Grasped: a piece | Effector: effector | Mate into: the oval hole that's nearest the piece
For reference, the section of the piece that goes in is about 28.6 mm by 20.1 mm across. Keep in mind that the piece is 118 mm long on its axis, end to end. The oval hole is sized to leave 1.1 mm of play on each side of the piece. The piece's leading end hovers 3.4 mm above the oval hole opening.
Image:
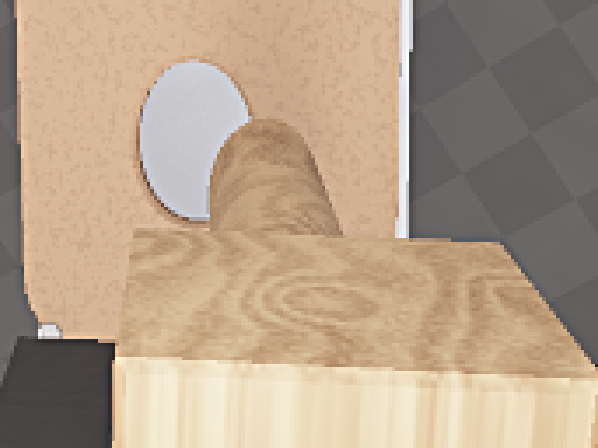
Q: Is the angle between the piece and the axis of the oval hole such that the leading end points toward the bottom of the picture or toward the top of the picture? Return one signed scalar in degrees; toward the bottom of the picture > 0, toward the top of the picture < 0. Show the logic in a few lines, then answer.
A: Leading end at [263, 192]
50 mm back along its center line: [283, 294]
If it were straight, that would be at [220, 263]
The difference has a component of 28.5 px toward the bottom of the picture
At about 6.86 px/mm, that's 28.5 / 6.86 = 4.2 mm
Its tail end leans asin(4.2 / 50) = 5° that way, so its leading end points toward the top of the picture
Final answer: -5
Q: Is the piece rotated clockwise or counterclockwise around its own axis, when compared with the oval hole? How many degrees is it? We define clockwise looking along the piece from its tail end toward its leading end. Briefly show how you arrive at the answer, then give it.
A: Across its leading end, its midline runs from [215, 190] to [311, 194]
Matched to the oval hole, that would run from [215, 193] to [311, 192]
So it's rolled about 3° clockwise
Final answer: 3 deg clockwise
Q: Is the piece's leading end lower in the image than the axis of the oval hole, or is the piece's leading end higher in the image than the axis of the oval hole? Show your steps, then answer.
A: Leading end at [263, 192], oval hole at [193, 143]
Gap along the axis ≈ 3.4 mm
Pushed straight in, it lands at [265, 188]
Its miss has a component of 41.9 px toward the bottom of the picture
Scale that way ≈ 5.28 px/mm
Offset = 41.9 / 5.28 = 7.9 mm
Final answer: Lower
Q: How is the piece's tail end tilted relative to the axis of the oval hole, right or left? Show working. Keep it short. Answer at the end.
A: Leading end at [263, 192]
50 mm back along its center line: [283, 294]
If it were straight, that would be at [220, 263]
The difference has a component of 62.5 px right
At about 7.07 px/mm, that's 62.5 / 7.07 = 8.8 mm
Its tail end leans asin(8.8 / 50) = 10° that way, so its leading end points left
Final answer: Right
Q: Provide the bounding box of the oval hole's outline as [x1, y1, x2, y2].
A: [135, 62, 251, 223]
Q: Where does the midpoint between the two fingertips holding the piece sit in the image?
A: [308, 432]
